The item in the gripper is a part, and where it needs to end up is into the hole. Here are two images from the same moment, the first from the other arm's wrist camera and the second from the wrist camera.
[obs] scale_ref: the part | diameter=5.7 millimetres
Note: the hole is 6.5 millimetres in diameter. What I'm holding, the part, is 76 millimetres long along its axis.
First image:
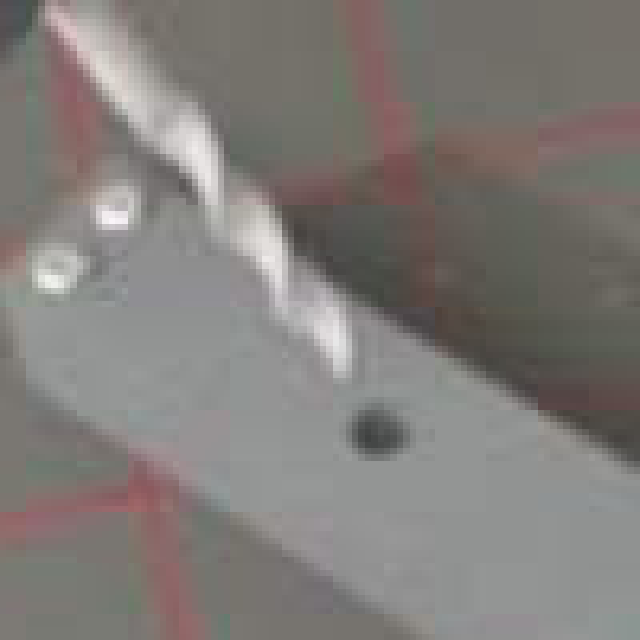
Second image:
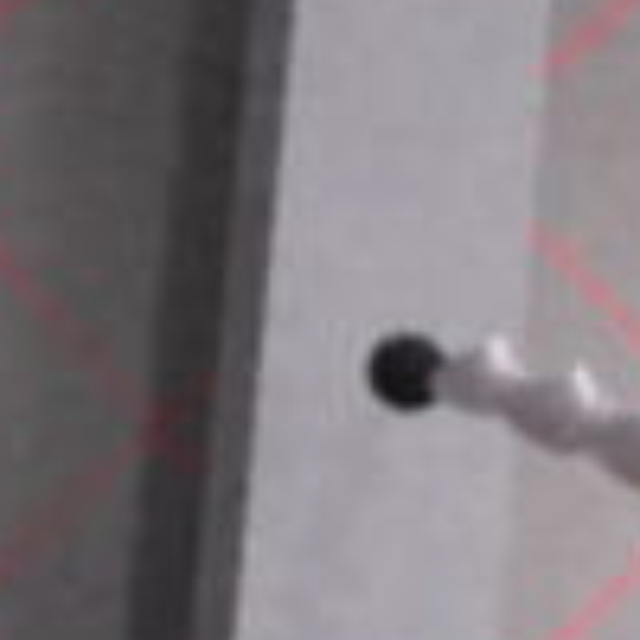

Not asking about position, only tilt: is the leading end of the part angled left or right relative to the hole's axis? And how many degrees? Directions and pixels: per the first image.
19° right

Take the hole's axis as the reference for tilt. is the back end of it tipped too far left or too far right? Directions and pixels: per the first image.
left

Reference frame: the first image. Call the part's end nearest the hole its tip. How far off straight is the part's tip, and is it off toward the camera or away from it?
8°, toward the camera

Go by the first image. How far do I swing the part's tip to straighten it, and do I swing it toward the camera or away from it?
8°, away from the camera

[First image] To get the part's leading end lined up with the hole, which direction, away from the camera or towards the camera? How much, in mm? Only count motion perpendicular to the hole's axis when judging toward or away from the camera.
1 mm towards

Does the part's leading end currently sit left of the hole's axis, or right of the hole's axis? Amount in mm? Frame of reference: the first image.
2 mm left

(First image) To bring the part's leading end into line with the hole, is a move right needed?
Yes
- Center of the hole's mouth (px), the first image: (380, 430)
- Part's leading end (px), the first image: (345, 354)
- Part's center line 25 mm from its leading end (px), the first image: (233, 206)
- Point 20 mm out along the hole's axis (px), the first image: (364, 327)
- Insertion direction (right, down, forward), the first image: [0.00, 0.49, 0.87]
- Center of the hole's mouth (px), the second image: (407, 372)
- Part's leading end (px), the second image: (464, 369)
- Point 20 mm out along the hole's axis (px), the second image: (478, 317)
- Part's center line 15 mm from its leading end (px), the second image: (547, 402)
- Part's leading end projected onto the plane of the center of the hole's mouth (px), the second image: (416, 404)
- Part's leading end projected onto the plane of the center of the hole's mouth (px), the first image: (357, 425)

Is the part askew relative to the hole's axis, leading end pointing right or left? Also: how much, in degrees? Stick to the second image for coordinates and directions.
6° left

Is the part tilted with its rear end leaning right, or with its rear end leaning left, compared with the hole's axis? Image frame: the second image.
Right

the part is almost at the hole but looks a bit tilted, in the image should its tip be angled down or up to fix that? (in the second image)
its tip should be angled down.

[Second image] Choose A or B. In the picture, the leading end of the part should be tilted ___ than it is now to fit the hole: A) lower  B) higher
A
